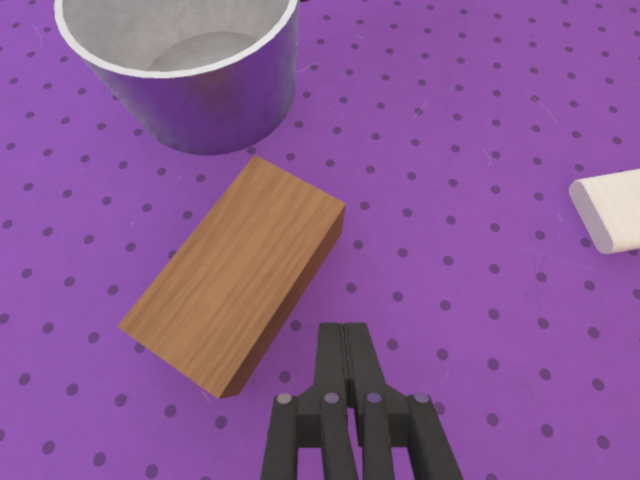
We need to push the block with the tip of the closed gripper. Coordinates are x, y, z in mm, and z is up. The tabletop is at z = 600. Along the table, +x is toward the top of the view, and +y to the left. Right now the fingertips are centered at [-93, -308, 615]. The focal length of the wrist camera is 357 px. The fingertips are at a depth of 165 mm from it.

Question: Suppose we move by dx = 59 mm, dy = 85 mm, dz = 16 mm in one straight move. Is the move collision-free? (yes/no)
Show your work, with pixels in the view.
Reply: Path of the gripper's tip: [342, 335] to [164, 205]
Height above the table: 15 mm to 31 mm
After 18 mm, a finger hits the block at [288, 301].
Answer: no
